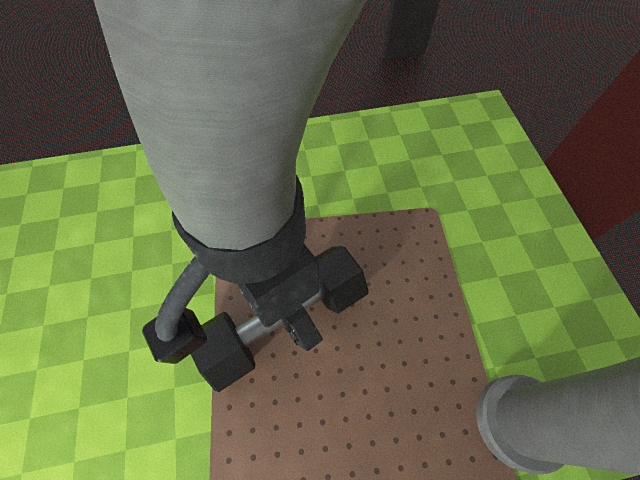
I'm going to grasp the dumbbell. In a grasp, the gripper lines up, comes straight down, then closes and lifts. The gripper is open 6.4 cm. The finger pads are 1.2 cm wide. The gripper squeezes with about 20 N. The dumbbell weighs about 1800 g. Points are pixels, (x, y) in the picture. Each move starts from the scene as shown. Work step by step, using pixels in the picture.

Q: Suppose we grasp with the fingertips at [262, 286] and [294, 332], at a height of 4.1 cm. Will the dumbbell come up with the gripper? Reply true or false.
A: Way in: clear.
The fingers overlap it by 0.3 cm from their tips.
They meet a corner or a slope.
That's too steep for friction to hold.
Answer: false

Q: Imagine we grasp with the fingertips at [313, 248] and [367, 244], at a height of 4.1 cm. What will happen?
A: Way in: clear.
The fingers overlap it by 1.3 cm from their tips.
They meet a corner or a slope.
That's too steep for friction to hold.
Answer: It slips out as the fingers close.
